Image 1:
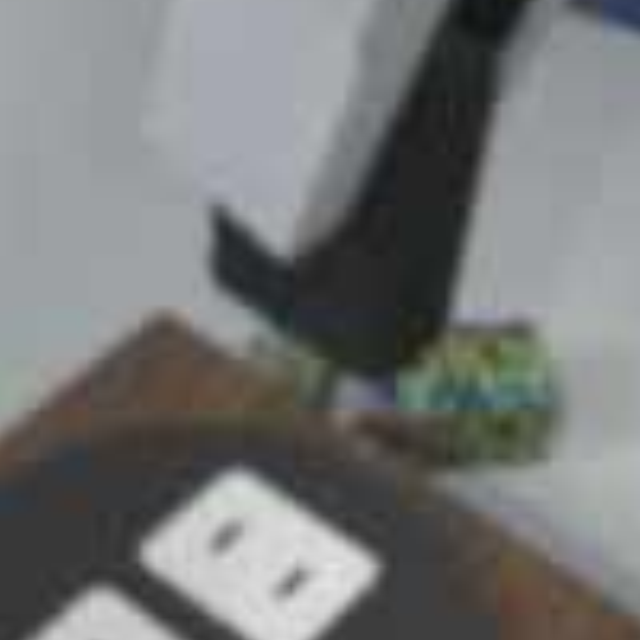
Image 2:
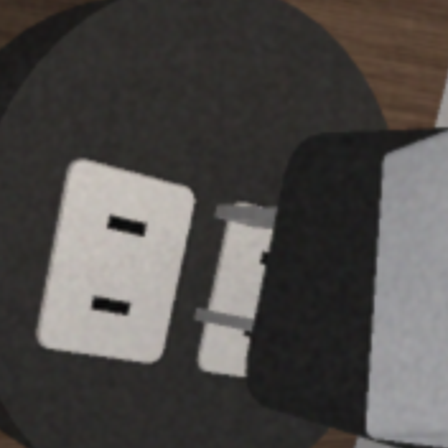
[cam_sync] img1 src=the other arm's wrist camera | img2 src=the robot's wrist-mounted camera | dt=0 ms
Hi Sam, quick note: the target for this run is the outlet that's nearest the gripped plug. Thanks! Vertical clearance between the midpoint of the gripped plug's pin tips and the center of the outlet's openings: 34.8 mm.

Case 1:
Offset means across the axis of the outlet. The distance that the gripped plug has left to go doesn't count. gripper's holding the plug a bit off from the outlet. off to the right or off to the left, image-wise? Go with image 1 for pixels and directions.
to the right
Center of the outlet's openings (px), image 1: (259, 559)
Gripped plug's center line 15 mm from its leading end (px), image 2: (304, 277)
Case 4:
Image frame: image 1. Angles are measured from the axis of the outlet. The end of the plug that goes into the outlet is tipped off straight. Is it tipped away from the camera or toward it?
away
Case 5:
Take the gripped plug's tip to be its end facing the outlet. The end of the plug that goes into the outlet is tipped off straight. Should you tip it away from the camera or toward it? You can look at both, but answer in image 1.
toward
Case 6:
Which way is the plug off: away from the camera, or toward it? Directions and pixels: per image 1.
away
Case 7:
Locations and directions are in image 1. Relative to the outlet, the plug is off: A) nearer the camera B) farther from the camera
B
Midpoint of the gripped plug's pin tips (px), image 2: (223, 267)
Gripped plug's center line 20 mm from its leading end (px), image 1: (329, 286)
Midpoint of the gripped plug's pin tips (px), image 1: (315, 390)
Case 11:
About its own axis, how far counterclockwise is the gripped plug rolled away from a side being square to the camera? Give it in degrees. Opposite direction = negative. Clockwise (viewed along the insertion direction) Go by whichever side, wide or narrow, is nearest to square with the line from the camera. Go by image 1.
-33.1
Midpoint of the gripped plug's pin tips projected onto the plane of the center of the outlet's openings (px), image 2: (95, 241)
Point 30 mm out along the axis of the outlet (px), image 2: (227, 291)
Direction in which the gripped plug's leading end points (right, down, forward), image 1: [-0.03, 0.59, 0.81]
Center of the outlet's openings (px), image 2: (119, 266)
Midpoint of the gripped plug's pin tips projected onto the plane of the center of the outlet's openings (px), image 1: (295, 550)
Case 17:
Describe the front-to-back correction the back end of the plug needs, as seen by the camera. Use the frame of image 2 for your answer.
Leaning toward the camera
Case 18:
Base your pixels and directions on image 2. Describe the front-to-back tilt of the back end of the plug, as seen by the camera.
Leaning away from the camera
